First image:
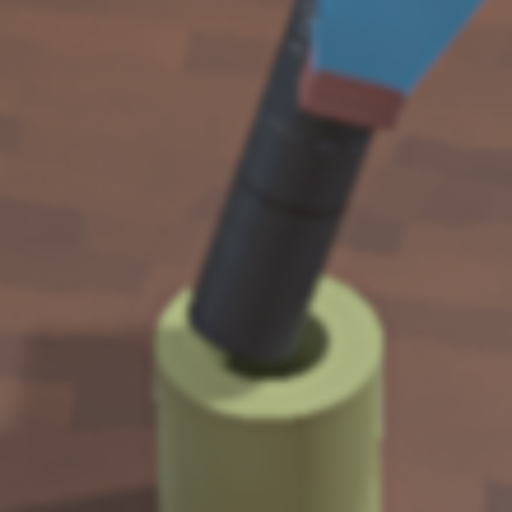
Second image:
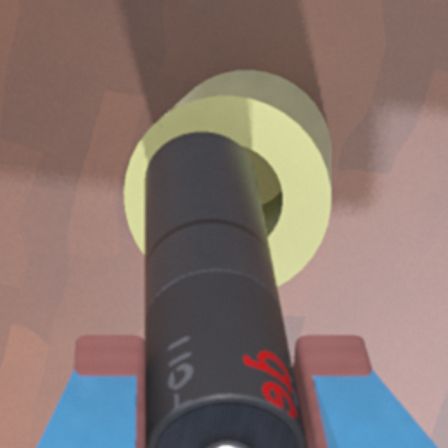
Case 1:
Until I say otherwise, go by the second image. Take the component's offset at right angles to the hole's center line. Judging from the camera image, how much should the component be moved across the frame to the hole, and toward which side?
2.9 mm toward the right
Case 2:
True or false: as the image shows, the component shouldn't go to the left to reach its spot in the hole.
True
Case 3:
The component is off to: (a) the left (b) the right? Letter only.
a
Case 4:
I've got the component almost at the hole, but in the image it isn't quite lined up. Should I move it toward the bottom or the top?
bottom
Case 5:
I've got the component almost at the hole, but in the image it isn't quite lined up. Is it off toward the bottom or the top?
top
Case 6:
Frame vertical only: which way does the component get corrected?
Toward the bottom
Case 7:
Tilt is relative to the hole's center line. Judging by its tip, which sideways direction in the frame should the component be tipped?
Right
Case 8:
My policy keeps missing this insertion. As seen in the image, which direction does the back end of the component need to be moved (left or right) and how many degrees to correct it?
Left, 9.6 degrees
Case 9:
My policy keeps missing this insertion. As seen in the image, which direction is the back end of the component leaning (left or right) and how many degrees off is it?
Right, 9.6 degrees
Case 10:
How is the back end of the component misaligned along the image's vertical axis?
Tilted down
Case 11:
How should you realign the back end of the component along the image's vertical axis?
Tilt it up
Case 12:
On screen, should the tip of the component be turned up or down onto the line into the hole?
down
